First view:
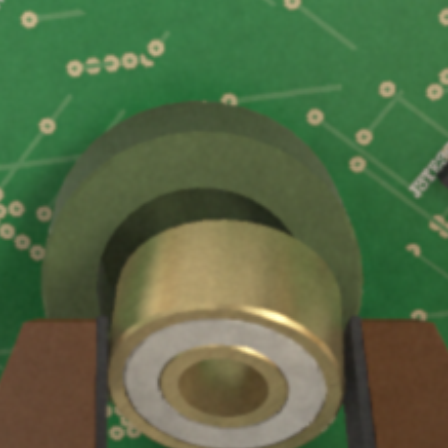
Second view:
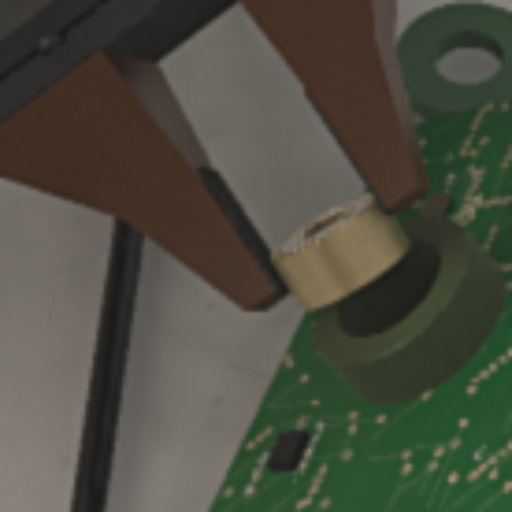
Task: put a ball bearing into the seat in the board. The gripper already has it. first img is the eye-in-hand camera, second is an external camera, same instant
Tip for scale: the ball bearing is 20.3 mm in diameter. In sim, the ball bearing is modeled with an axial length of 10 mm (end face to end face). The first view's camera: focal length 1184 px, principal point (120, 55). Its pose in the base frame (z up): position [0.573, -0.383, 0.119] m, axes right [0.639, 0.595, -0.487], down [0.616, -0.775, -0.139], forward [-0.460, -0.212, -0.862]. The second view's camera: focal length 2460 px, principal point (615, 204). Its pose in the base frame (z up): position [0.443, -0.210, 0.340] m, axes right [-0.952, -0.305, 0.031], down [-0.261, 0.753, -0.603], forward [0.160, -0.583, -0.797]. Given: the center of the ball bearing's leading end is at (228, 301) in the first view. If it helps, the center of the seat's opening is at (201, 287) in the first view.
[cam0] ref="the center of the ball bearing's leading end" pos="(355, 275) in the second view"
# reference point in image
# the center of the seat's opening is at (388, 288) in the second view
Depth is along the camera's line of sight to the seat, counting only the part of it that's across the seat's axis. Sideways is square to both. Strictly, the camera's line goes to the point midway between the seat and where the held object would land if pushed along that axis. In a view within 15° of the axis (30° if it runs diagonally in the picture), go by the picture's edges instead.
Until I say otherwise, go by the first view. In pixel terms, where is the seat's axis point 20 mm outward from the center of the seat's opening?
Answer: (210, 394)

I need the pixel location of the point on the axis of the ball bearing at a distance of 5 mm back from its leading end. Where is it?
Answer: (225, 344)

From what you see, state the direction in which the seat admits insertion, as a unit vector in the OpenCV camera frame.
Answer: [0.03, -0.24, 0.97]

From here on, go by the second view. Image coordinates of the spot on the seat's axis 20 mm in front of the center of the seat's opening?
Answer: (315, 208)

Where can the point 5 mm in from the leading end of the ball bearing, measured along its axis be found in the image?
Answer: (339, 249)

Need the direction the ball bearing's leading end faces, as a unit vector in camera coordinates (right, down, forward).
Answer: [0.50, 0.84, 0.22]

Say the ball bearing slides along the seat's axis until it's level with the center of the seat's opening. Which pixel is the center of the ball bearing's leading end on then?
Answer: (379, 301)

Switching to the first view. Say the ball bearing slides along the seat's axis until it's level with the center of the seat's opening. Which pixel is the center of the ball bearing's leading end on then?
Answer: (224, 270)

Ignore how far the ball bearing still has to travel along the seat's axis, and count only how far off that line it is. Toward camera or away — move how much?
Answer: 1.5 mm away from the camera.

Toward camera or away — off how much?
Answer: 1.5 mm toward the camera.

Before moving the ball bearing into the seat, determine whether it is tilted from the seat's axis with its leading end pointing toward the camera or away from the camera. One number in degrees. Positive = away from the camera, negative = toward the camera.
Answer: -22

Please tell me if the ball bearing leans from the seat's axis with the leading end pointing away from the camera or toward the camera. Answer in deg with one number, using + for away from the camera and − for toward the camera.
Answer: -22

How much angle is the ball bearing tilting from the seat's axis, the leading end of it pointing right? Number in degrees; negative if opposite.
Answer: +8

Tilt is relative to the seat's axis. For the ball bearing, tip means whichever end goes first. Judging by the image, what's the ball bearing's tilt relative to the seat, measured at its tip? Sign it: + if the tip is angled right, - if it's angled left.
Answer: 8°

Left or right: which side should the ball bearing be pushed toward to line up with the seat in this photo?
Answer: left

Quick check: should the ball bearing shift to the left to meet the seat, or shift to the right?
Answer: It should shift to the left.

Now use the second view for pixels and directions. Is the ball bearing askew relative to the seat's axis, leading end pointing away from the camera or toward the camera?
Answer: toward

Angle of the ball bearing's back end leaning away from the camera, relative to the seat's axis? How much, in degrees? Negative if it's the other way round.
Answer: +20
